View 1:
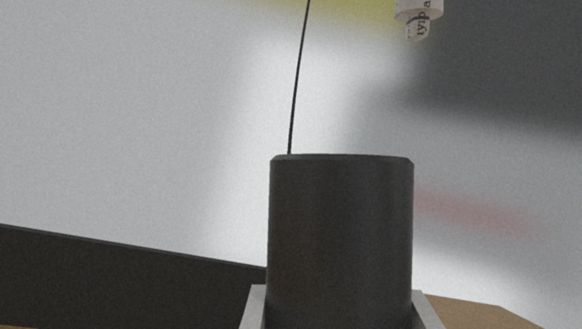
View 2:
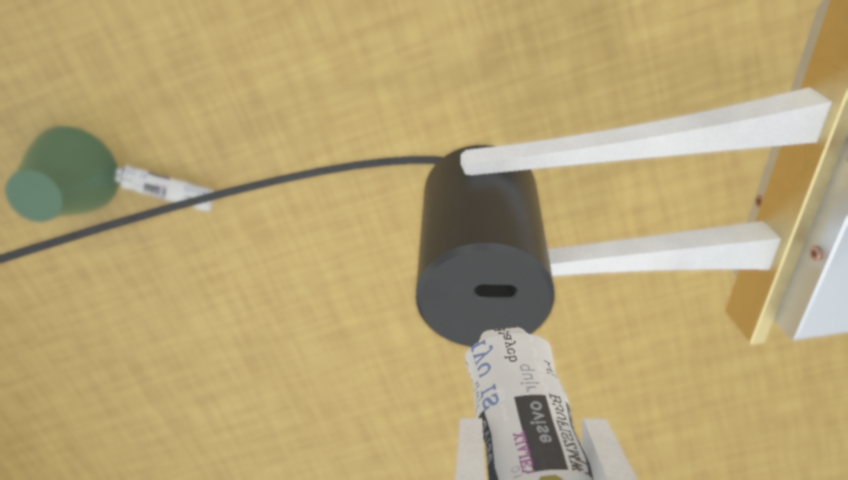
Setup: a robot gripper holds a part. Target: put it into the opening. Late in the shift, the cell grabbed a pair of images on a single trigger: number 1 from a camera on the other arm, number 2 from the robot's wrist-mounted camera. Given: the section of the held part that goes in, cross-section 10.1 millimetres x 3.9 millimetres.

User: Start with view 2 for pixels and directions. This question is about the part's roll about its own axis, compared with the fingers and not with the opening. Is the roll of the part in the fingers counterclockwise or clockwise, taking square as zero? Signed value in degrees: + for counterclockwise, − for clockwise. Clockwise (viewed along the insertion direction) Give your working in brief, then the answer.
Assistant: Across its tip, its midline runs from [481, 337] to [523, 333]
Square in the fingers, that would run from [481, 337] to [523, 333]
So it's rolled about 0°
=> 0
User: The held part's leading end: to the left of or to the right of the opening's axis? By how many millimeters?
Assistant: right, 0.9 mm
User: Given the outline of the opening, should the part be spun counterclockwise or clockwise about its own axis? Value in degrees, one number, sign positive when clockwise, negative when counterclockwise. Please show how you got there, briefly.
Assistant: Across its tip, its midline runs from [481, 337] to [523, 333]
Matched to the opening, that would run from [481, 336] to [523, 333]
So it's rolled about 2° counterclockwise
=> +2
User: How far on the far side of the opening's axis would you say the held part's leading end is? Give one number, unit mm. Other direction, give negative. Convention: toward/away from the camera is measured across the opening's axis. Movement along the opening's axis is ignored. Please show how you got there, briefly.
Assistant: View 2: tip at [502, 335], opening at [495, 292]
View 1: tip at [416, 38], opening at [355, 157]
Let g be the gap along the axis, d the offset away from view 2's camera, and s the offset to the right in view 2
s ≈ 0.9 mm
In view 2 it looks 8.7 mm out along the axis: 0.65 g + 0.76 d = 8.7
In view 1 it looks 29.9 mm out along the axis: 1.0 g + 0.01 d + 0.05 s = 29.9
Solving: g = 30.0 mm, d = -14.2 mm
=> -14.2
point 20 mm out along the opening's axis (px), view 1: [357, 76]
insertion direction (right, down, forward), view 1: [-0.03, 1.00, -0.03]
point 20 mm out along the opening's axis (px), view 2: [499, 349]
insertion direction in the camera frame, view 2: [0.04, -0.59, 0.80]
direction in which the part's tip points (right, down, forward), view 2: [-0.09, -0.59, 0.81]
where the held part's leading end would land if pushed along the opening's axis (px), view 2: [496, 246]
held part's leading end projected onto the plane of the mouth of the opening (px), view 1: [414, 158]
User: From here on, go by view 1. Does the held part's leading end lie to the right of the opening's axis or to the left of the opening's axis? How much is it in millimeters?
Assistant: right, 14.0 mm
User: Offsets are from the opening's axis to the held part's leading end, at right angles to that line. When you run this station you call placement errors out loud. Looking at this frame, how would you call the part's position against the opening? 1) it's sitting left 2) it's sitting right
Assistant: 2
